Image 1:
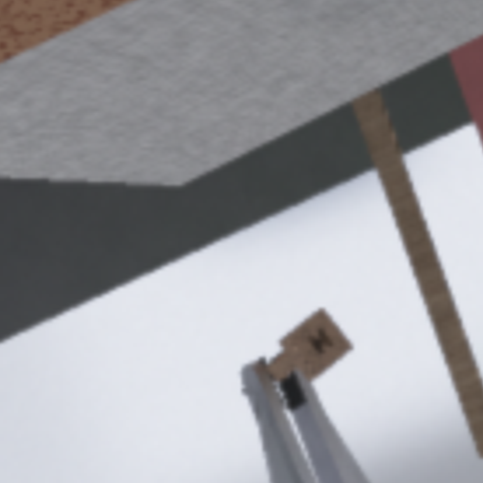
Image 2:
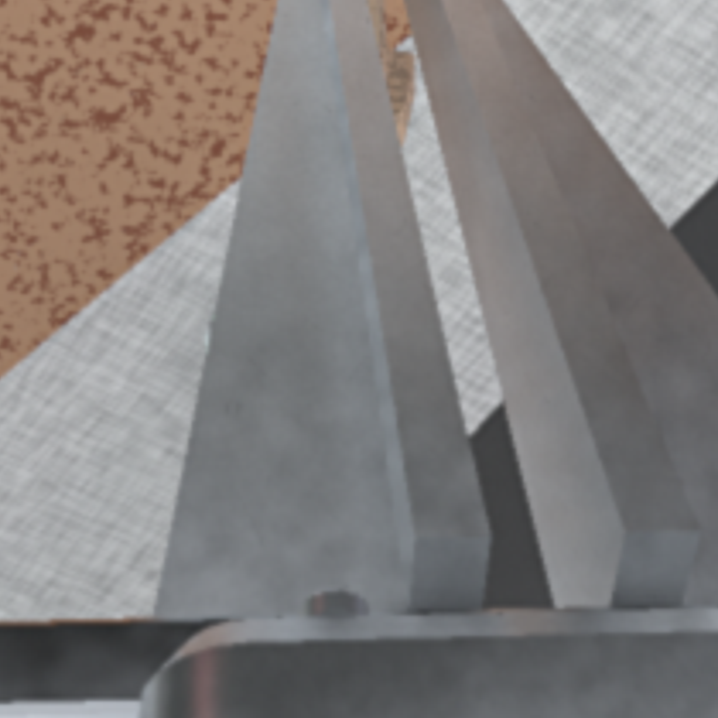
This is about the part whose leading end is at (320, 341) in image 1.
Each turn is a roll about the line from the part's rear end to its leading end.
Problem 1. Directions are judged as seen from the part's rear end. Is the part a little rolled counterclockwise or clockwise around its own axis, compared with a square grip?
clockwise
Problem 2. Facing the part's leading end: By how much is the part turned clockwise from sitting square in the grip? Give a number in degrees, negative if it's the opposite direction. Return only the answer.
-19
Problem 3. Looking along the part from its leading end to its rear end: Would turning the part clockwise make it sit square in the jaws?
yes
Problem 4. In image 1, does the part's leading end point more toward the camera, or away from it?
toward
